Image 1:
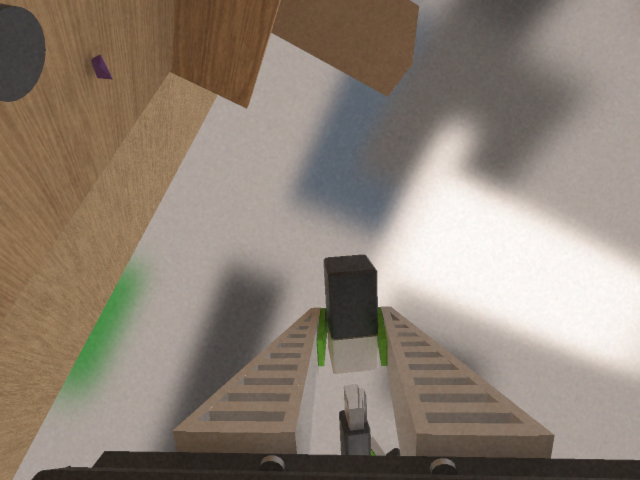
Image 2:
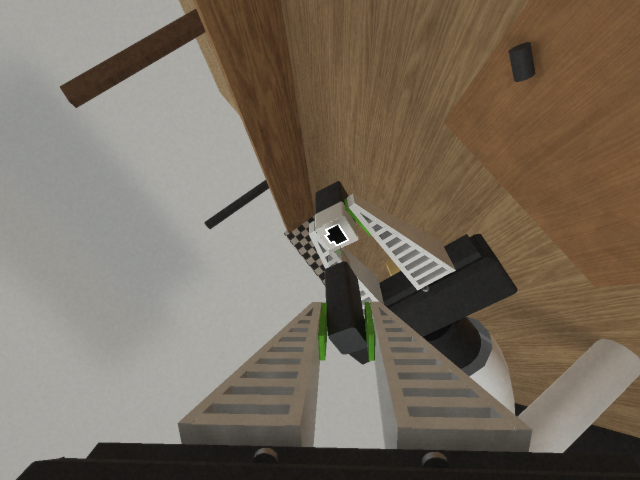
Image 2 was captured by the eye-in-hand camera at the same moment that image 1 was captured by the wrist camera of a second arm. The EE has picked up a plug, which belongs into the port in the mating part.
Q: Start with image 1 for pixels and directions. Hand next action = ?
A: Twist the plug 2 degrees counterclockwise, as seen from its rear end. Then push it straight in.
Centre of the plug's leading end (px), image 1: (353, 393)
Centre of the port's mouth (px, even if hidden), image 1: (352, 358)
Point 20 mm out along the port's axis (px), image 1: (353, 395)
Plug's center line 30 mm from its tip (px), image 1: (355, 446)
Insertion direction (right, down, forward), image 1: [-0.06, -0.96, -0.29]
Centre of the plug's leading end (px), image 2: (339, 255)
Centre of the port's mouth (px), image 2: (337, 234)
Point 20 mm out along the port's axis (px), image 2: (339, 256)
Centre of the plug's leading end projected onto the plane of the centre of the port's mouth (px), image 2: (337, 235)
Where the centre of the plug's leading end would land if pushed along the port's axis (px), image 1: (352, 358)
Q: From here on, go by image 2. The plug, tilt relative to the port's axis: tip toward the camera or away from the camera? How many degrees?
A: Toward, 1 degree
